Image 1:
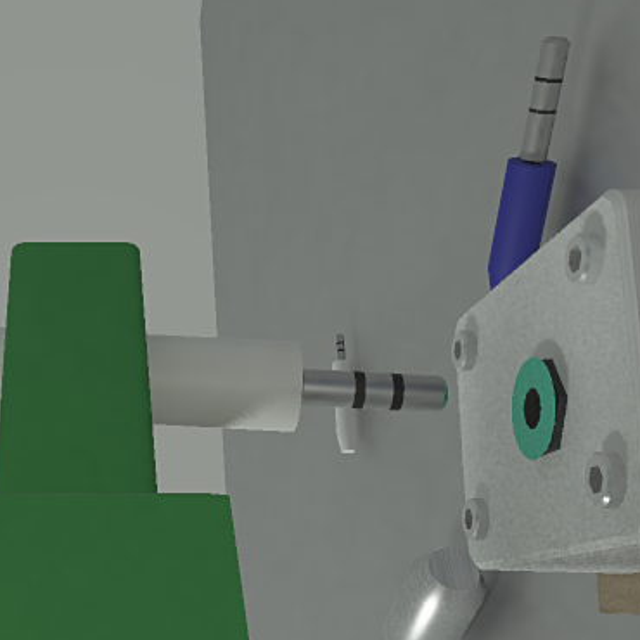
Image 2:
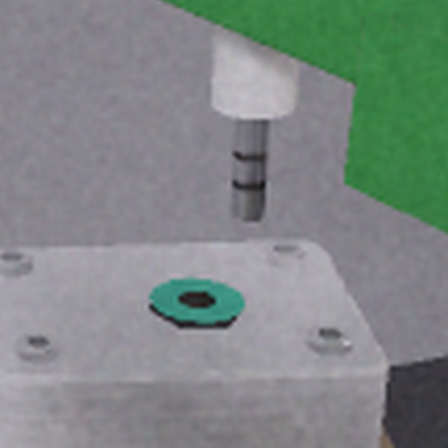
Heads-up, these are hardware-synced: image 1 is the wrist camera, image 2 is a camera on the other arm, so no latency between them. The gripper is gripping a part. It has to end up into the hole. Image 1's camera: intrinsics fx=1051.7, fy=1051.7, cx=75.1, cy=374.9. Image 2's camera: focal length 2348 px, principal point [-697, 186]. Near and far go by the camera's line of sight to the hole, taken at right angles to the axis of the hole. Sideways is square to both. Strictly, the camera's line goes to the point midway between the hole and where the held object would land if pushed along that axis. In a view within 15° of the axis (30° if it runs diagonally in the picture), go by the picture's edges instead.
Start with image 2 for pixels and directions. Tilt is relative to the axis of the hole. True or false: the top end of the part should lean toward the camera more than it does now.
True

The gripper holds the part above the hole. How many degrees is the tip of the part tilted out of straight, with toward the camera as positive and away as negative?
+1.7°

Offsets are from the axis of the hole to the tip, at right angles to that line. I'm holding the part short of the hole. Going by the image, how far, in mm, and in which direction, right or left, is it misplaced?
5 mm, right

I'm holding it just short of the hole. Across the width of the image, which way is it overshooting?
To the right.
